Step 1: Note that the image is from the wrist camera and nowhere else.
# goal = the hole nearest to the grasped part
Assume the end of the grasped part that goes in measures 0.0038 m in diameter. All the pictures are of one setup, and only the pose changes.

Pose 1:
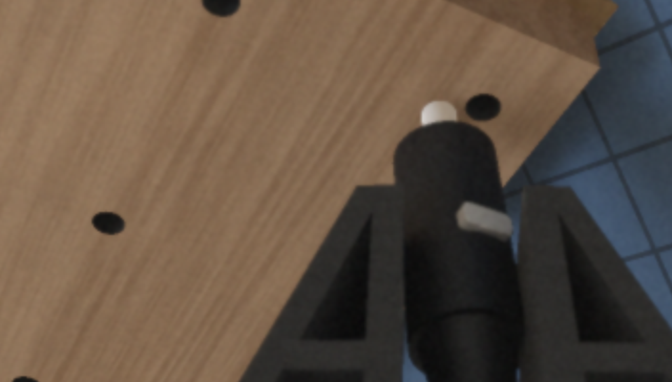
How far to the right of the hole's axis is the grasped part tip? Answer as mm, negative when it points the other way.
-4.9
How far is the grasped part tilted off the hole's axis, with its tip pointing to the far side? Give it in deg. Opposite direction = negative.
-0.6
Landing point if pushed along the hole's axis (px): (438, 109)

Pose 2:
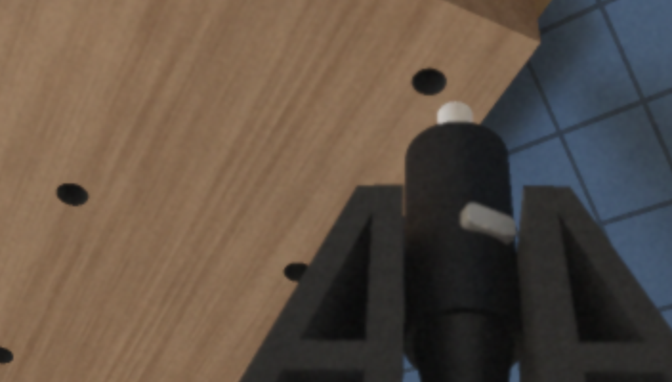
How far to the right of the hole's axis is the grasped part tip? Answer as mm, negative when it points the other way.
+2.8
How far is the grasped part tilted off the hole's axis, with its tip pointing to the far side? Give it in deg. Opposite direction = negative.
0.0
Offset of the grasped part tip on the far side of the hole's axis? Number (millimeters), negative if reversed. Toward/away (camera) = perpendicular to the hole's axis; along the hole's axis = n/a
0.0
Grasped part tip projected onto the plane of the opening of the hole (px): (453, 81)

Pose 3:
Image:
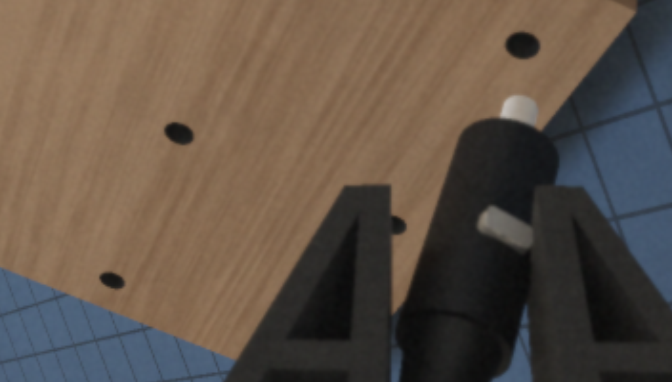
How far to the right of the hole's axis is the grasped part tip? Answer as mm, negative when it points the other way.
+0.8
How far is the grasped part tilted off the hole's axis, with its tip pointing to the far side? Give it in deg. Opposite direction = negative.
-1.9
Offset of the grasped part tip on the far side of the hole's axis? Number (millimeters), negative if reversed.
+1.0
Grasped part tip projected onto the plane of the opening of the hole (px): (528, 53)

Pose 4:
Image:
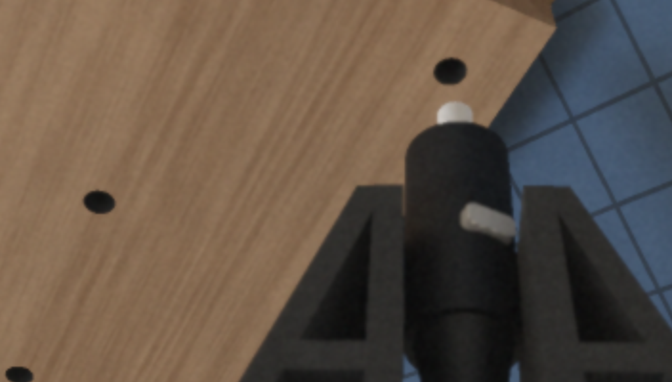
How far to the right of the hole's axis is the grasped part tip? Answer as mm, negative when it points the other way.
-0.2
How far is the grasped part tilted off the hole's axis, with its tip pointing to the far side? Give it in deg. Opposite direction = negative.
-2.5
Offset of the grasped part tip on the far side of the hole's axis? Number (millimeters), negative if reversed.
-2.1
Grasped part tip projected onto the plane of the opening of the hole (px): (446, 57)

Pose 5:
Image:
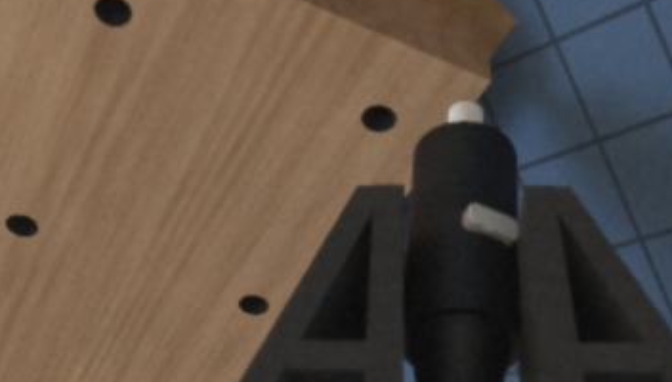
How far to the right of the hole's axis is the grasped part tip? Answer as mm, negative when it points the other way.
+9.6
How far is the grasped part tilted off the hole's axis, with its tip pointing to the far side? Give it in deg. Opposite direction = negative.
-0.2
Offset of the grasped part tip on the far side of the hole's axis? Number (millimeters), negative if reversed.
-1.6
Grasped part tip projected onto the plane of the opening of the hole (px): (466, 109)

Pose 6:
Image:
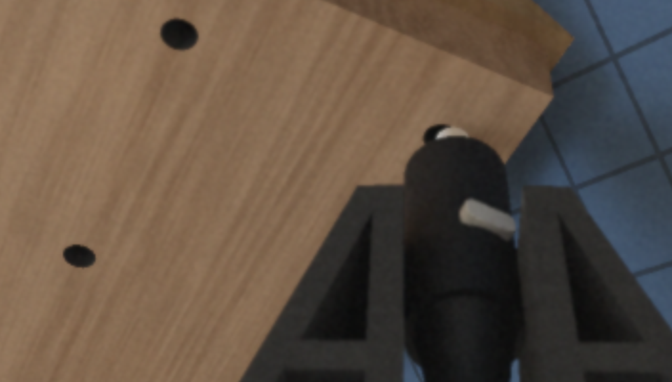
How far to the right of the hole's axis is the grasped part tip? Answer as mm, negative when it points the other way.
+1.3
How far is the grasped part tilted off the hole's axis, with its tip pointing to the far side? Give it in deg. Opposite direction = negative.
+6.6
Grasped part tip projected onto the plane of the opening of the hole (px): (452, 137)

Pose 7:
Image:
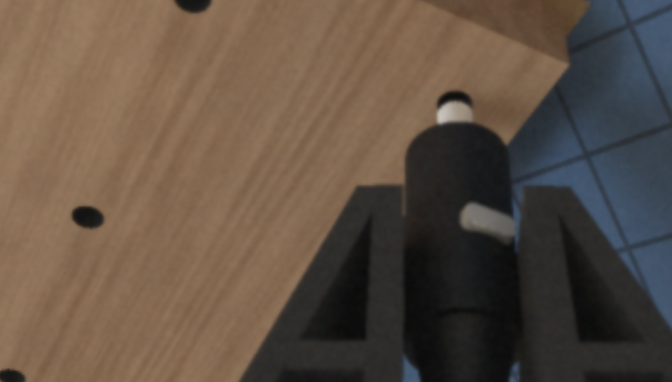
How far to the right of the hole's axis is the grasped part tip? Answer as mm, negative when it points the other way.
0.0
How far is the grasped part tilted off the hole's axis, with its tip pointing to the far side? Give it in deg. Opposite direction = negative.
0.0
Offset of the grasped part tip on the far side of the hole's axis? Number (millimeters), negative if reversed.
0.0
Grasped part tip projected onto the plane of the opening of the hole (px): (454, 104)

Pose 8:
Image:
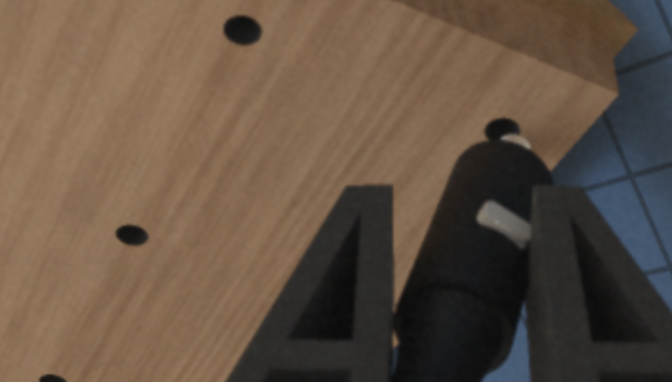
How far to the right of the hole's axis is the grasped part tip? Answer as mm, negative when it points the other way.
+1.2
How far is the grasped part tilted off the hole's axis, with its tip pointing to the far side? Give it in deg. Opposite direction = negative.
+15.3
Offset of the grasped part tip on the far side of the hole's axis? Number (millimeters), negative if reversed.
+1.7
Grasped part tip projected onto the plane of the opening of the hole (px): (513, 140)
